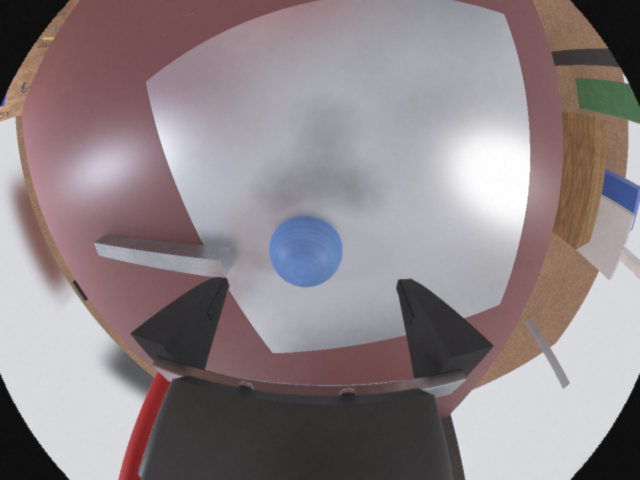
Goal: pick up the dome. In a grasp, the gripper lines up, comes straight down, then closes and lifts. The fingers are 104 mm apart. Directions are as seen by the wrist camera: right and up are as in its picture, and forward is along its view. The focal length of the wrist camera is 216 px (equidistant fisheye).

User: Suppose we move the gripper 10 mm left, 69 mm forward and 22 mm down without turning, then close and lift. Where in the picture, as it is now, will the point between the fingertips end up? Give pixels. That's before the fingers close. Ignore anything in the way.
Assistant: (302, 292)

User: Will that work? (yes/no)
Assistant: no

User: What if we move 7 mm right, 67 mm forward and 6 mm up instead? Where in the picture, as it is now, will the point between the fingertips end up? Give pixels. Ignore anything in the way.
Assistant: (321, 263)

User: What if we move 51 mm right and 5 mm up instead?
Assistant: (394, 275)

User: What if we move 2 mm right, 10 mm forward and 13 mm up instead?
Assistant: (314, 261)

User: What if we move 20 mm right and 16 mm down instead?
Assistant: (344, 310)

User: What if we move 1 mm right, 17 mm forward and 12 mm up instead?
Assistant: (313, 261)

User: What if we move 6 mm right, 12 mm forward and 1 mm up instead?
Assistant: (319, 278)

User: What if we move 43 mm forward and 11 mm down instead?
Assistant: (312, 287)
